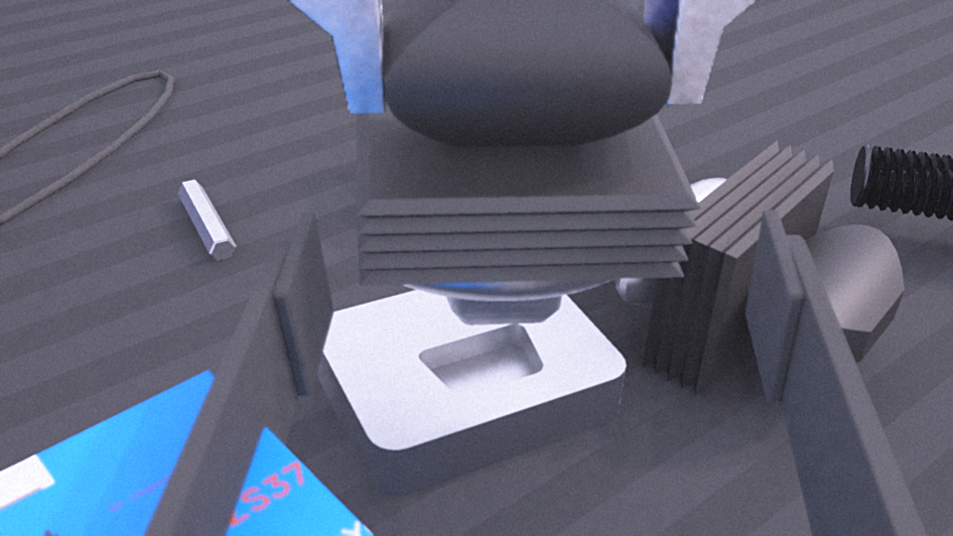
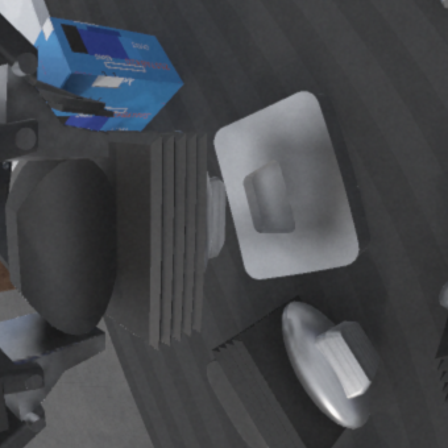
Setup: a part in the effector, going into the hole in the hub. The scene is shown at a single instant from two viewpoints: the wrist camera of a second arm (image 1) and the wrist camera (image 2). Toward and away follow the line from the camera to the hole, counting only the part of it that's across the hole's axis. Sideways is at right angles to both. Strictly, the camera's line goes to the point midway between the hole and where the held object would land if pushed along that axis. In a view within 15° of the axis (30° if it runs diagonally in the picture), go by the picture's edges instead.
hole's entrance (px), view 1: (485, 359)
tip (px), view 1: (501, 300)
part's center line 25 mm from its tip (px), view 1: (509, 205)
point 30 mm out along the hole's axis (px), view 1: (489, 254)
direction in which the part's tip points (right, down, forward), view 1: [-0.05, 0.77, 0.64]
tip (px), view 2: (210, 212)
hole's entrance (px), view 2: (267, 200)
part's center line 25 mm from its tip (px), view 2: (153, 225)
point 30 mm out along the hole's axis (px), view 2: (220, 214)
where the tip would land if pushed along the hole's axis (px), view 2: (248, 202)
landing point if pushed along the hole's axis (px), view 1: (497, 385)

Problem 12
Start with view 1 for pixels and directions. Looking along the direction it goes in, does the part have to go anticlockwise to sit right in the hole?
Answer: Yes

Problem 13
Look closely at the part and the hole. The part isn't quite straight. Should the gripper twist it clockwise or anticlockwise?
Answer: anticlockwise

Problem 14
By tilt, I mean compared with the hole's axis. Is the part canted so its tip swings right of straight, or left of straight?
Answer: Left

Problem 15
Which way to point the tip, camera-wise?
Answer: Toward the camera.

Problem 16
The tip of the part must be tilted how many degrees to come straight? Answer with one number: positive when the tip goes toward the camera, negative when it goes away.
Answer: +4.8°

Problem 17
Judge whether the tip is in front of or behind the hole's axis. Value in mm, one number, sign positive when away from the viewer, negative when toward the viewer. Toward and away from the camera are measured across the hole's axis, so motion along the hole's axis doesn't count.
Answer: -9

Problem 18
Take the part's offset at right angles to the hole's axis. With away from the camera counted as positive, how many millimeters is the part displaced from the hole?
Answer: -9 mm

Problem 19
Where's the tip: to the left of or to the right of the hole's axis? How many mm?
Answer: 3 mm right

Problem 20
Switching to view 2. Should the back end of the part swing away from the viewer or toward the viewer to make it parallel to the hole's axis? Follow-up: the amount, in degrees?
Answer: 5.0 degrees toward
